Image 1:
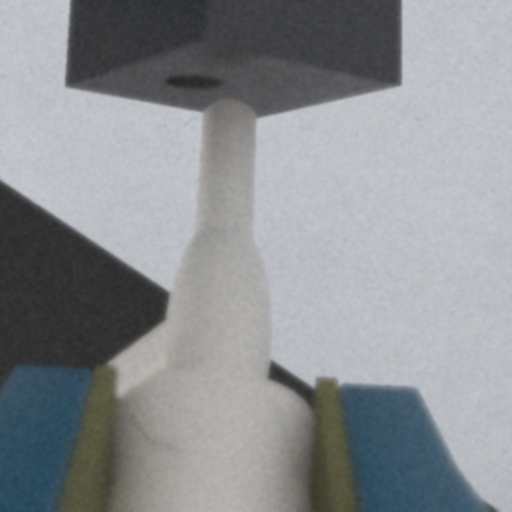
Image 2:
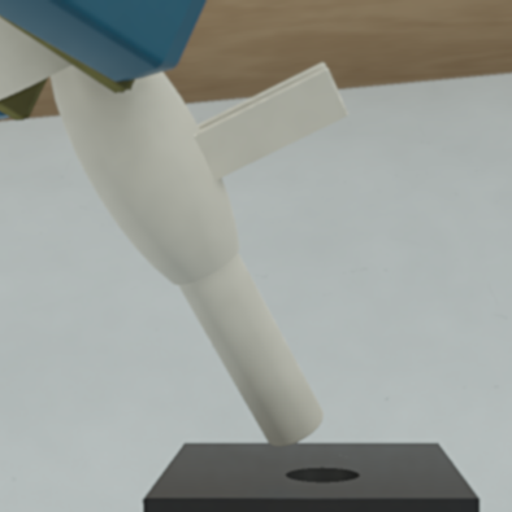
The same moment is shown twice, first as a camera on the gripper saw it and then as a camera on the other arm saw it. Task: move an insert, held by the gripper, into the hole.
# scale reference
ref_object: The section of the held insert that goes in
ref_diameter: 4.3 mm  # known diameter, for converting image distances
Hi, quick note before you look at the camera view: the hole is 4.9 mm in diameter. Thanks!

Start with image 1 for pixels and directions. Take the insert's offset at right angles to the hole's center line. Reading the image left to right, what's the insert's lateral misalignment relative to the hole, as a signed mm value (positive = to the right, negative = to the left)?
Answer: +2.9 mm

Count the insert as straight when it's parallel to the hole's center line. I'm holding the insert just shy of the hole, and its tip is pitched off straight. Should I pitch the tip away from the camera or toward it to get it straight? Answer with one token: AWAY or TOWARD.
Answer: TOWARD

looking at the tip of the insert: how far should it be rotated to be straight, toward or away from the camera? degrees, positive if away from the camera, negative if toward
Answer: -33°

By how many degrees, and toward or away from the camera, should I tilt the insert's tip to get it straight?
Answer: 33 degrees, toward the camera.
